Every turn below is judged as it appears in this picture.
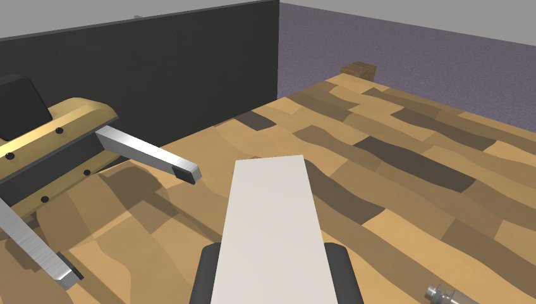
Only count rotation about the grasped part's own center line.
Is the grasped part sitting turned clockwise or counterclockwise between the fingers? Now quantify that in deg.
5° counterclockwise

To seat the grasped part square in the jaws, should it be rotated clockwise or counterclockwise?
Clockwise
